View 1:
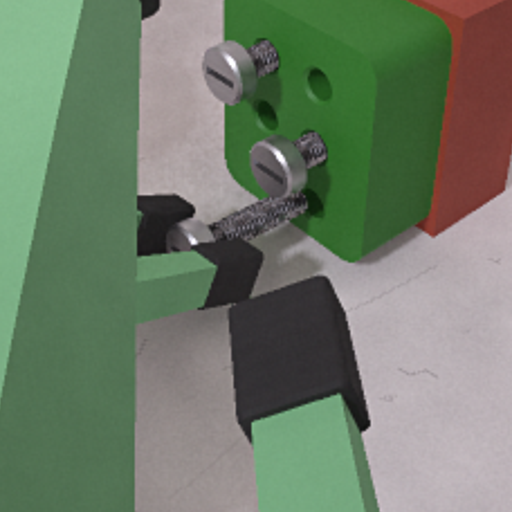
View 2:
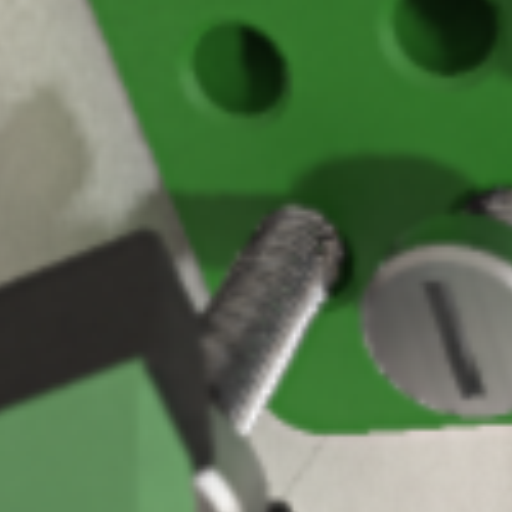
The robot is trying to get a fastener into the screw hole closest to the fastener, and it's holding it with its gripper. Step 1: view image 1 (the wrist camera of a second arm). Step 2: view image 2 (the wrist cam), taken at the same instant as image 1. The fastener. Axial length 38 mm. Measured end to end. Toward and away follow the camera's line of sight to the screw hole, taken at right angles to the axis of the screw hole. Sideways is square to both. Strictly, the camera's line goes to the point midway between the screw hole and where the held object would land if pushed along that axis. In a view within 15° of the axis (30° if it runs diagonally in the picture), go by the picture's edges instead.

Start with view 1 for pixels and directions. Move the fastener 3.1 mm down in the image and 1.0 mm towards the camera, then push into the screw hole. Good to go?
Not yet. Swing the fastener's rear end 2.2 degrees down in the image and 2.5 degrees away from the camera, pivoting on its tip. Then make that move, and push it straight in.
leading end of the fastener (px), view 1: [297, 198]
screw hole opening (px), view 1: [310, 205]
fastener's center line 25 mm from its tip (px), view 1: [223, 235]
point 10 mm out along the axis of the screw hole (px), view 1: [282, 221]
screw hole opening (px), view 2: [305, 265]
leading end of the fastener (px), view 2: [299, 245]
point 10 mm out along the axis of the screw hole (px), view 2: [264, 326]
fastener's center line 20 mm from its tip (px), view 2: [222, 375]
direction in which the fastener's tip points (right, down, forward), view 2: [0.34, -0.55, 0.76]
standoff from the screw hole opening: 2.0 mm
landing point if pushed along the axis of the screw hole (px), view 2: [307, 233]
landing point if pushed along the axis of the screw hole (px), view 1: [303, 195]
